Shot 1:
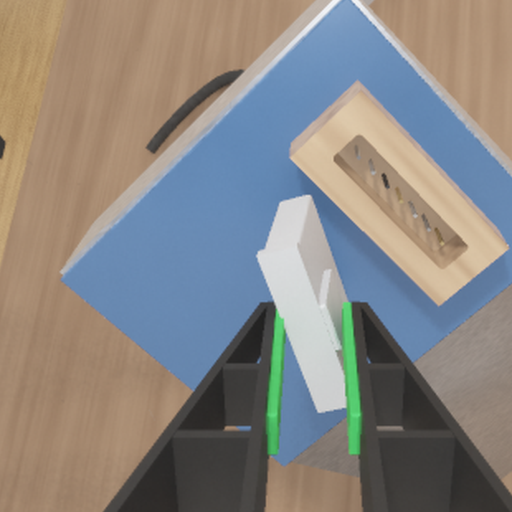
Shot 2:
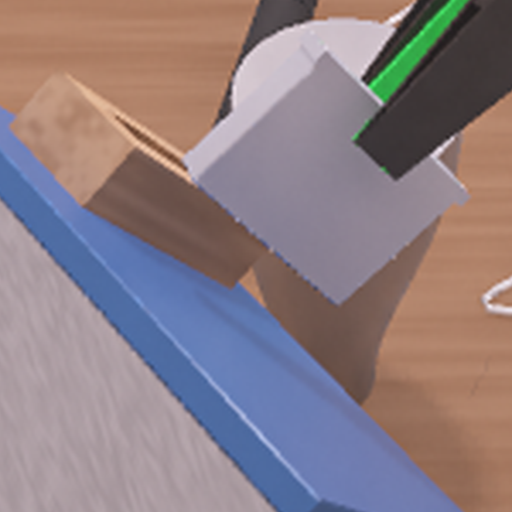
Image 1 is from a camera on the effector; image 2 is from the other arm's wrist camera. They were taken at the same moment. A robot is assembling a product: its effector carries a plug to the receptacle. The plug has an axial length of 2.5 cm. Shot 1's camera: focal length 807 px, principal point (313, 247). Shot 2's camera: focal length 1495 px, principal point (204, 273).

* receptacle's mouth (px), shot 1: (402, 204)
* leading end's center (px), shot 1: (320, 268)
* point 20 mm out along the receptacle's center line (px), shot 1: (414, 242)
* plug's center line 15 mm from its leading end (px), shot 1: (313, 306)
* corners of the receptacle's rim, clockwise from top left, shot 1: (331, 158), (359, 132), (470, 247), (442, 271)
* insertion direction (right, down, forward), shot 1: [-0.01, -0.38, 0.92]
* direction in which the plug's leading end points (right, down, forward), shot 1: [0.09, -0.45, 0.89]
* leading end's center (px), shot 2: (261, 235)
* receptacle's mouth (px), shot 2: (174, 158)
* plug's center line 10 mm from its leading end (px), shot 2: (313, 187)
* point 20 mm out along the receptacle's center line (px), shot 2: (263, 56)
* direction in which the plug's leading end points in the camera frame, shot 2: [-0.72, 0.66, 0.21]
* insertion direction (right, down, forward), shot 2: [-0.66, 0.74, 0.13]
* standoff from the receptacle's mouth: 1.1 mm
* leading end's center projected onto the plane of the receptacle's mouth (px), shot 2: (255, 241)
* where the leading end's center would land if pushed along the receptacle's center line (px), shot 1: (319, 265)

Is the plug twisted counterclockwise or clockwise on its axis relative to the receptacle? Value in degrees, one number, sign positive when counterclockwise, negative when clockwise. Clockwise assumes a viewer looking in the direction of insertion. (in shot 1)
-26.1

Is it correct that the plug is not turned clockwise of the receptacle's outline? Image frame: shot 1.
No

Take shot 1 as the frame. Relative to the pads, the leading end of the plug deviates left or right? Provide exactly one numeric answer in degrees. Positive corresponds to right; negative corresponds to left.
5.3

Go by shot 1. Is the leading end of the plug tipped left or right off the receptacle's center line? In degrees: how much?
6.4° right

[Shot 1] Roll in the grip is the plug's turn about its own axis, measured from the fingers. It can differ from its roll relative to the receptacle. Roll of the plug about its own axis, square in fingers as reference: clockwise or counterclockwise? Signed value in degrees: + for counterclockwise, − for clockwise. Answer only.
18.0

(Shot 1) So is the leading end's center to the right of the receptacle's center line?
no

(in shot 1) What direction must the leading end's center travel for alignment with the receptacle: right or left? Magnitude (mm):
18.4 mm right

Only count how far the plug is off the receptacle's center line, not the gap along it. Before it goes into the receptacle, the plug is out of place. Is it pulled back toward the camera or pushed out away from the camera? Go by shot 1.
Pushed out

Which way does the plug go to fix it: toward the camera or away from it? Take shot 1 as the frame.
Toward the camera, 10.2 mm.
